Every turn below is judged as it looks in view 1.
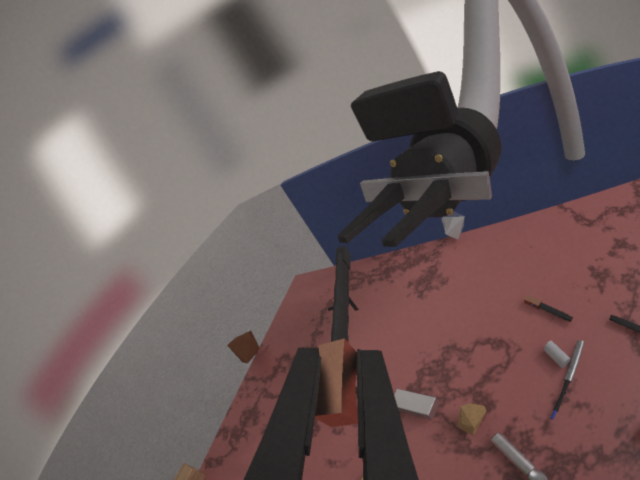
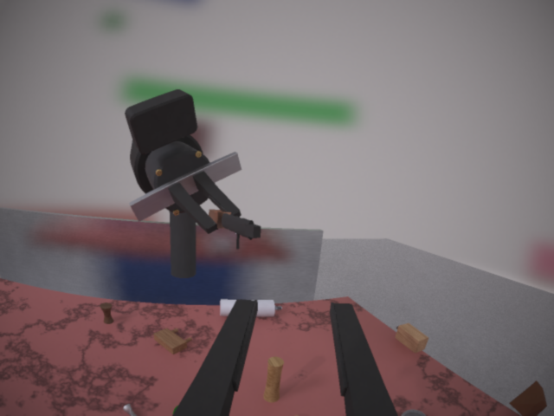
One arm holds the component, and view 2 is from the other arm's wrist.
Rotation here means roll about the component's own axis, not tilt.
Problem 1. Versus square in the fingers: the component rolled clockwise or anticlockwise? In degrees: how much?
29.3° anticlockwise
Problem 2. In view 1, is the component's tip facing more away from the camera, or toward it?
away
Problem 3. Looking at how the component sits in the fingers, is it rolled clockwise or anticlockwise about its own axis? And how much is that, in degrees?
29.3° anticlockwise
